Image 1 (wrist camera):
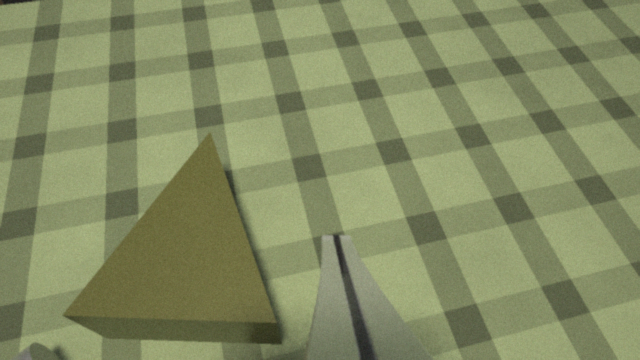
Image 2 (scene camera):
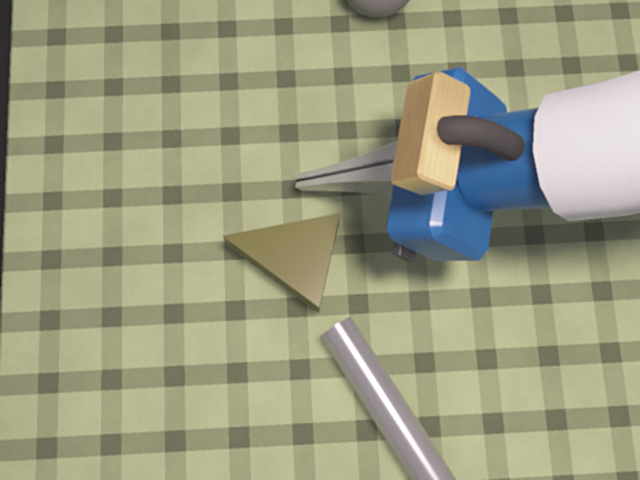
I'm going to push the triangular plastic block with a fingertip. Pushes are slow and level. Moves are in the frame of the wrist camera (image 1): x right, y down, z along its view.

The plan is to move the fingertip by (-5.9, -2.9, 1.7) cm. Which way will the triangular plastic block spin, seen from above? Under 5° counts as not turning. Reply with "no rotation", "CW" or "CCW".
CCW

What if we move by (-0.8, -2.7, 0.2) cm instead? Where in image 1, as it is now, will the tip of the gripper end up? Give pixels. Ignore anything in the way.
(314, 168)

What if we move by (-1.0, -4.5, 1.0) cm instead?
(308, 122)

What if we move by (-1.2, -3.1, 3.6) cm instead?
(306, 160)

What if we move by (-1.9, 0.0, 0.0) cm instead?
(283, 242)

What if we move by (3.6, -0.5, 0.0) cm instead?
(434, 229)

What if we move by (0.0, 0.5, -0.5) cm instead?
(336, 257)

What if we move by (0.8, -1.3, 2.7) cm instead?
(351, 201)
